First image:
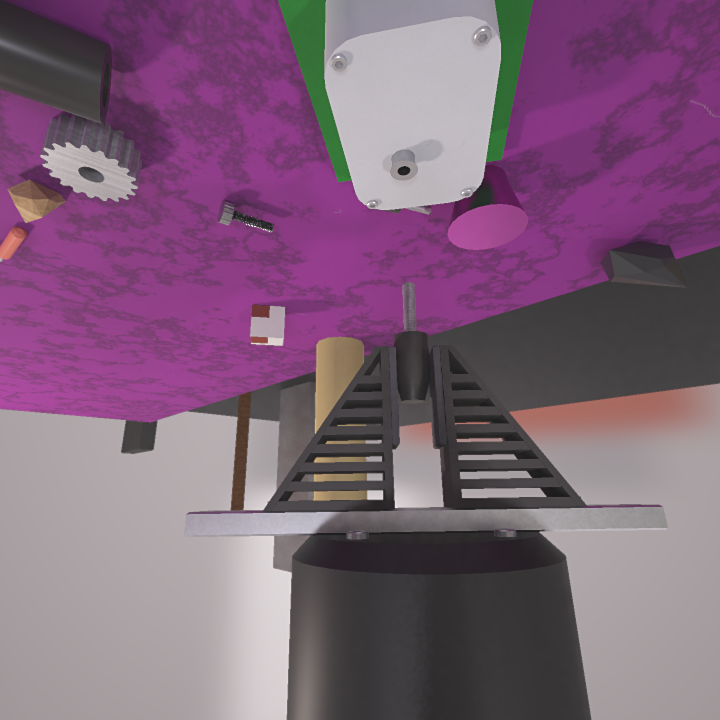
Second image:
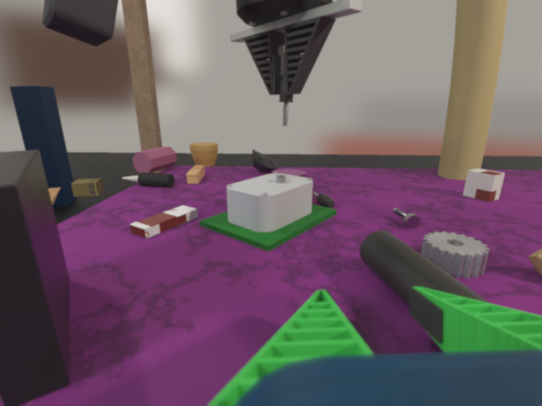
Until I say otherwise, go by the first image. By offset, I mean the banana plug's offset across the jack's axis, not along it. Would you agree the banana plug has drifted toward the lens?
No
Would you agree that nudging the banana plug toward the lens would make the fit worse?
No
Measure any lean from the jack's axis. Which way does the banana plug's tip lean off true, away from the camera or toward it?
Toward
